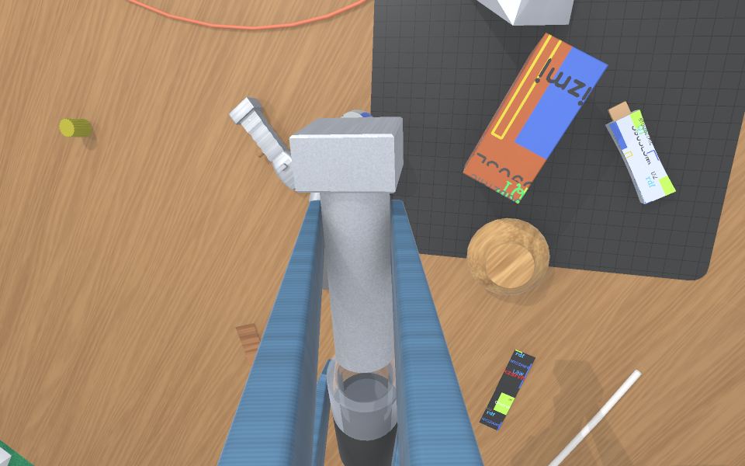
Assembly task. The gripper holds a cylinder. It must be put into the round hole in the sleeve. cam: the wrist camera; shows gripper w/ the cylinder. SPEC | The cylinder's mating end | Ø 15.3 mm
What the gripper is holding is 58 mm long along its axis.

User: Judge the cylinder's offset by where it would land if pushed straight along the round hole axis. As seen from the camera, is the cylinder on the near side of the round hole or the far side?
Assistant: far
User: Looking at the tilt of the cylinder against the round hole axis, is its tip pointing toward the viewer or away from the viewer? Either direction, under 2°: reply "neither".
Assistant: Toward
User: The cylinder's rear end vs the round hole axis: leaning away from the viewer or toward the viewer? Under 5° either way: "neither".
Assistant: Away
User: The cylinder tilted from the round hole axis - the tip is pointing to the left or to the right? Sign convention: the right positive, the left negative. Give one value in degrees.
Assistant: 1
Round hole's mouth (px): x=365, y=373
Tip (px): x=364, y=352
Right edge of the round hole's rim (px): x=393, y=371
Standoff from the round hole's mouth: 9 mm
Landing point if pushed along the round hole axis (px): x=365, y=370
